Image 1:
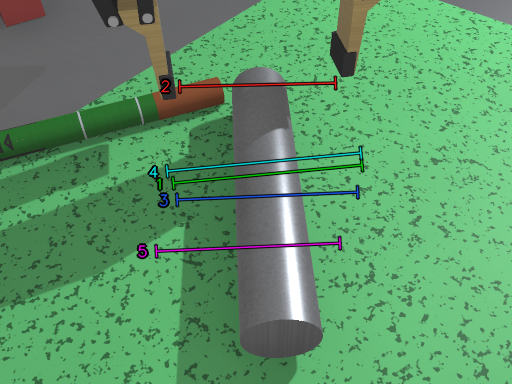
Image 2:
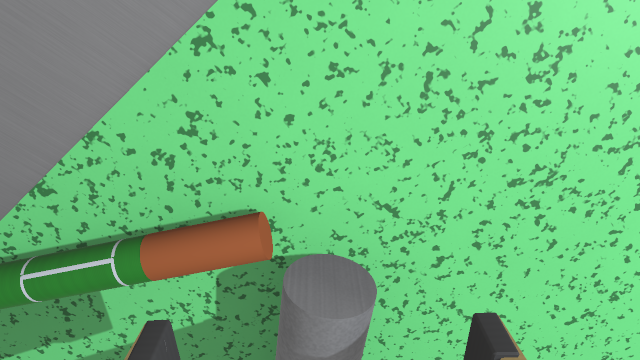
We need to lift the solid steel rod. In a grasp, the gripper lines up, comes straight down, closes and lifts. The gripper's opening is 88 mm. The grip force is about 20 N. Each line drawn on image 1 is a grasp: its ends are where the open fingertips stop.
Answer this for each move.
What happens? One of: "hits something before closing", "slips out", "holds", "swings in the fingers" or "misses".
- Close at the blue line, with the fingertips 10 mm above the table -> holds
